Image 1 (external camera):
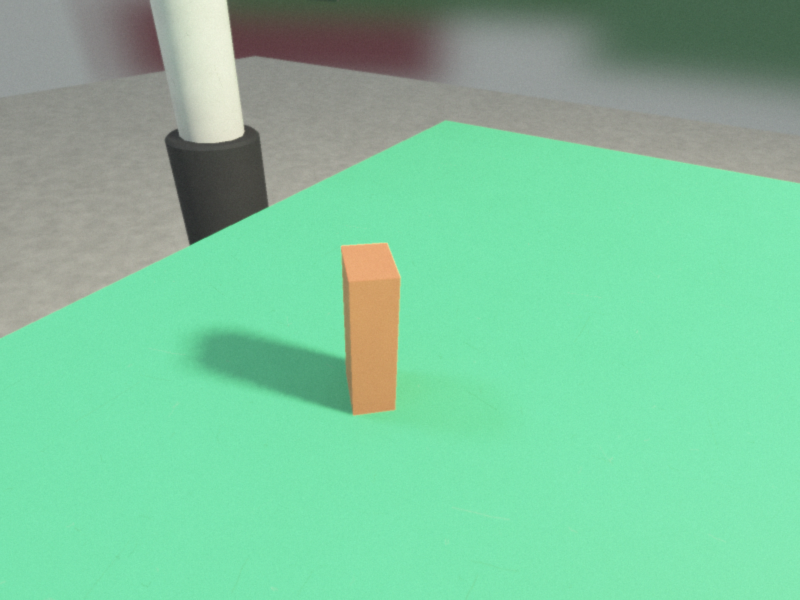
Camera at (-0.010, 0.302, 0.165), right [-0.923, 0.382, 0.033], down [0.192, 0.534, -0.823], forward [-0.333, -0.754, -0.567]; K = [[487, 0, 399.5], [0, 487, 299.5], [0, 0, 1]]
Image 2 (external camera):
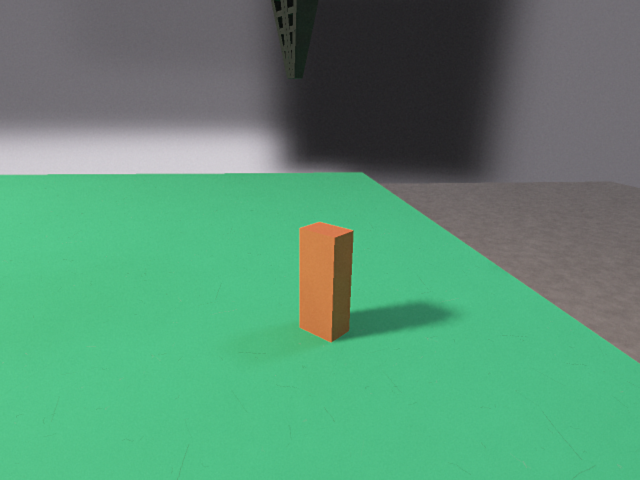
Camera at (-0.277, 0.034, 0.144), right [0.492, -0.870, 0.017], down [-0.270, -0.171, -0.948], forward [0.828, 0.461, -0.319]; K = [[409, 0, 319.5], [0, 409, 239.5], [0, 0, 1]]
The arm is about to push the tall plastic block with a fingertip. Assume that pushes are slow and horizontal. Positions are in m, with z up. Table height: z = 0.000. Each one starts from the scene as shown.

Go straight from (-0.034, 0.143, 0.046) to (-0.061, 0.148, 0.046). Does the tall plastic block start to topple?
Yes

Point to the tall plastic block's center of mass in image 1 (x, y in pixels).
(369, 332)

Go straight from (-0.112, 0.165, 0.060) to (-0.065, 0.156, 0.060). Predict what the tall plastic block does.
It starts to tip over.
